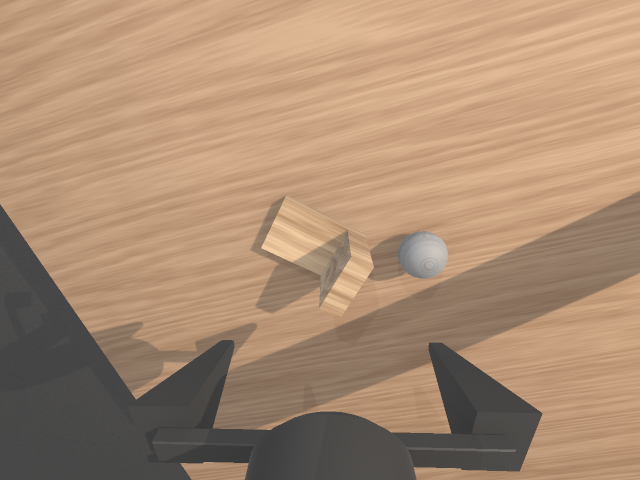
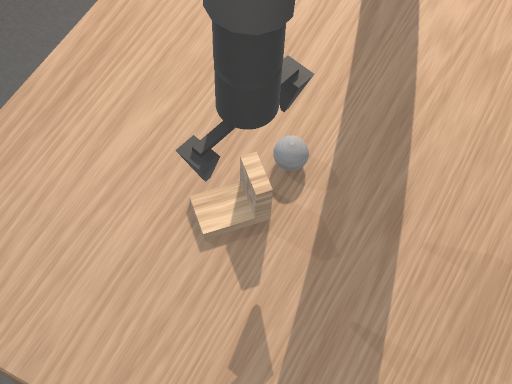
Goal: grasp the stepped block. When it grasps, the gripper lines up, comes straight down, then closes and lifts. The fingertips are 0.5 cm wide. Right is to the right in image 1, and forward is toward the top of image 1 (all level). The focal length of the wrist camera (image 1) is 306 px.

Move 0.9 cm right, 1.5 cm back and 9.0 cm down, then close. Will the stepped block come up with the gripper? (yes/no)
yes
